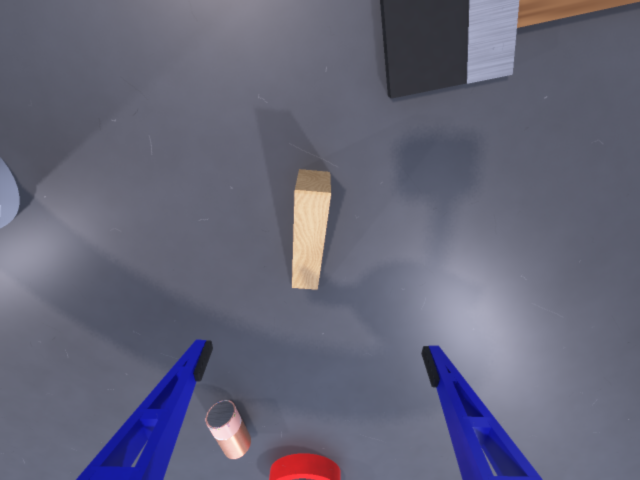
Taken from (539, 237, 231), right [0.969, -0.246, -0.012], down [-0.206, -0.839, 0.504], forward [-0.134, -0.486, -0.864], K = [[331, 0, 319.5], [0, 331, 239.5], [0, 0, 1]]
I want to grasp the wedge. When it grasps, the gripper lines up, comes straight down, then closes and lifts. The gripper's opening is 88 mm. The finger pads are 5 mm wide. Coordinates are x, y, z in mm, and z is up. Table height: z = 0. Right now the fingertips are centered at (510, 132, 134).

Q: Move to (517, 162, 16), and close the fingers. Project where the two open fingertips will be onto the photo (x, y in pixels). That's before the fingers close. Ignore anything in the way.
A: (254, 178) and (383, 181)

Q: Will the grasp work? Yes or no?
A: Yes

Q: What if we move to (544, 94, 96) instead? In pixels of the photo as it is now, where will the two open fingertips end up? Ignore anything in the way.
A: (316, 328) and (474, 332)

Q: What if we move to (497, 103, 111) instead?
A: (224, 351) and (391, 356)

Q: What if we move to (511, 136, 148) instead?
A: (201, 364) and (434, 370)

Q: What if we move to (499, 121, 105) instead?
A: (218, 319) and (389, 323)

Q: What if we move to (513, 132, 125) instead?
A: (226, 327) and (424, 332)

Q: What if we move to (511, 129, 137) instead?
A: (216, 354) and (428, 359)
